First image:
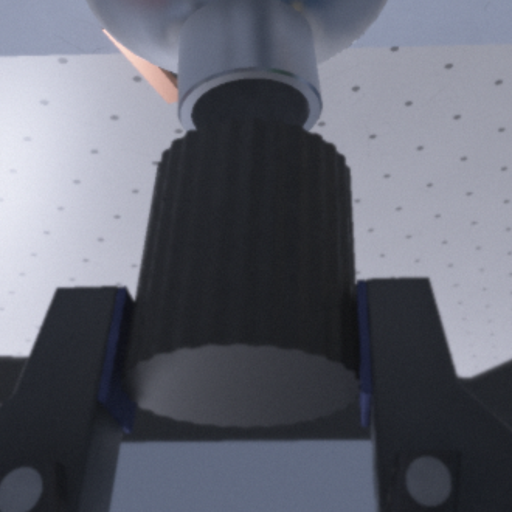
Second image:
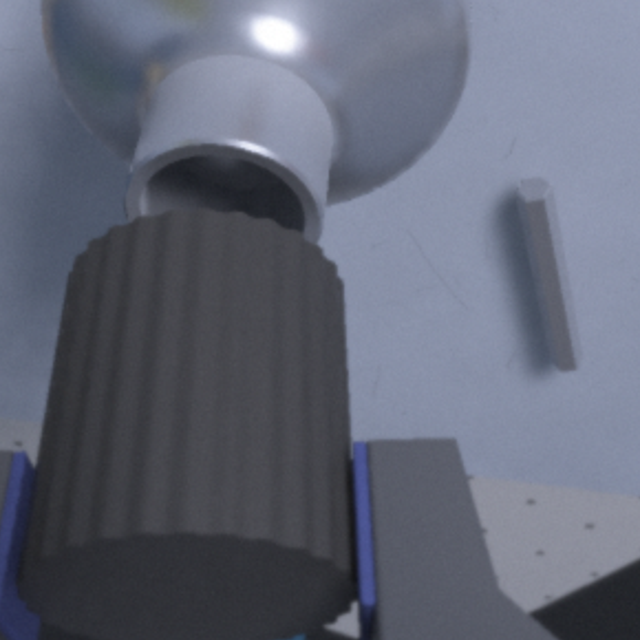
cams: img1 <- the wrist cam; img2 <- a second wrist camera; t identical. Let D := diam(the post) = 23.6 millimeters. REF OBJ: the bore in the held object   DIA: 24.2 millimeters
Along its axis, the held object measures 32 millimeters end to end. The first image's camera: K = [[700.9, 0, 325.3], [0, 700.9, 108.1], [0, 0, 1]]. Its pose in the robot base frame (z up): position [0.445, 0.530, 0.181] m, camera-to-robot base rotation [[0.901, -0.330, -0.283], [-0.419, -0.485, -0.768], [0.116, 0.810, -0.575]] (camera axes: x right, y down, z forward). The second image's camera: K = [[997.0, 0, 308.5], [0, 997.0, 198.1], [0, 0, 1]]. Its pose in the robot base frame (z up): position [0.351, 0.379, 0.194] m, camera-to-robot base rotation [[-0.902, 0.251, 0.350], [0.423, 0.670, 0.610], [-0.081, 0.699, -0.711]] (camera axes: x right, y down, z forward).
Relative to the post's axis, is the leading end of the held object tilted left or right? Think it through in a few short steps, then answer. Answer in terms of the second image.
Leading end at (207, 296)
30 mm back along its center line: (190, 577)
If it were straight, that would be at (153, 563)
The difference has a component of 39.2 px right
At about 11.49 px/mm, that's 39.2 / 11.49 = 3.4 mm
Its rear end leans asin(3.4 / 30) = 7° that way, so its leading end points left
Answer: Left
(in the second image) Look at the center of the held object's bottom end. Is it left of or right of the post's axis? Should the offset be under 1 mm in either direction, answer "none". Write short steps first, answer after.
Leading end at (207, 296), post at (222, 216)
Gap along the axis ≈ 12.1 mm
Pushed straight on, it lands at (223, 216)
Its miss has a component of 0.5 px right
Scale that way ≈ 8.63 px/mm
Offset = 0.5 / 8.63 = 0.1 mm
Answer: none
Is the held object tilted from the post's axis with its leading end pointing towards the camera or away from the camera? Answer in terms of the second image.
Towards
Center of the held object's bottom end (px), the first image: (255, 179)
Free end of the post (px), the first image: (251, 114)
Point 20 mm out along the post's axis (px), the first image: (258, 225)
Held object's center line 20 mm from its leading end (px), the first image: (248, 301)
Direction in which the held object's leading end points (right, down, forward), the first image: [-0.02, -0.76, 0.65]
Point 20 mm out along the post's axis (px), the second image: (194, 356)
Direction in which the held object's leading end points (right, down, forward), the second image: [-0.02, -0.76, 0.65]
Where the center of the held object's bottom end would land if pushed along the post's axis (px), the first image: (250, 115)
